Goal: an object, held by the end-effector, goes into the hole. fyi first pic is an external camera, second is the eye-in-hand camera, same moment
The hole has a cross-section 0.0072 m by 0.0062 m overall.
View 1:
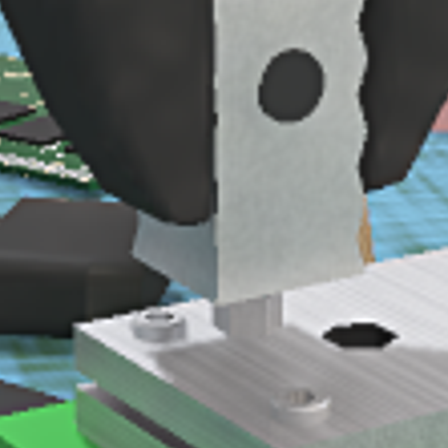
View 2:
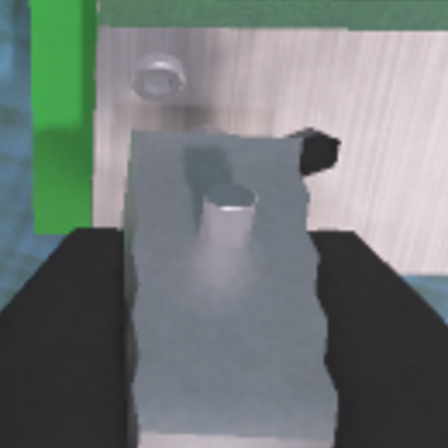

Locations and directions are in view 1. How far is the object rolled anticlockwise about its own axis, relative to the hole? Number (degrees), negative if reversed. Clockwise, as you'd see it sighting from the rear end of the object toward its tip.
-2.0
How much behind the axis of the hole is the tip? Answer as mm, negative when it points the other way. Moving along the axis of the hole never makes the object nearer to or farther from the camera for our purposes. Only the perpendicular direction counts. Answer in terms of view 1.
-3
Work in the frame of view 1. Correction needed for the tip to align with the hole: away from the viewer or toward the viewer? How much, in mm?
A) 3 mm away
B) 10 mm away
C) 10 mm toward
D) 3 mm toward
A
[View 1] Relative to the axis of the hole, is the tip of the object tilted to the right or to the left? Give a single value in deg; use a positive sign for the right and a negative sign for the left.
0.6
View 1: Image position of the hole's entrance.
(359, 335)
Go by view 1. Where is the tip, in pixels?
(247, 326)
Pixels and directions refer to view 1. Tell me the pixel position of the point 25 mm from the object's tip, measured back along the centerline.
(246, 47)
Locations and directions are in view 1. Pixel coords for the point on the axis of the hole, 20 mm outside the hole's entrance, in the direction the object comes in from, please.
(363, 117)
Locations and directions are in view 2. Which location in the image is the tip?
(204, 145)
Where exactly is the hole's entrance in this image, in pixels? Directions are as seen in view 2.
(305, 153)
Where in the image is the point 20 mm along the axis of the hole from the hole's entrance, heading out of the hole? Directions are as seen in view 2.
(334, 328)
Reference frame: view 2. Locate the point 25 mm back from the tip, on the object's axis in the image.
(219, 379)
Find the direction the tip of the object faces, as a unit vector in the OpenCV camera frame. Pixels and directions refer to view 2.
[0.01, -0.65, 0.76]
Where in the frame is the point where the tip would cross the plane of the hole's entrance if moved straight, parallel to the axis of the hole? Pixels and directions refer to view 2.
(203, 130)
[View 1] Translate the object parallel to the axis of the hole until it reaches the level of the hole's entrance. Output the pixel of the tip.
(247, 347)
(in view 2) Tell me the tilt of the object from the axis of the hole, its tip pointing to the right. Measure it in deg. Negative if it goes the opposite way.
1.0
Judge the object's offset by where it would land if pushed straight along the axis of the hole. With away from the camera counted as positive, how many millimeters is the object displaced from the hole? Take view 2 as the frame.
-5 mm
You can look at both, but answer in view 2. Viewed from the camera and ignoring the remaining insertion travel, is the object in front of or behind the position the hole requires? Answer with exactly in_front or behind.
in_front
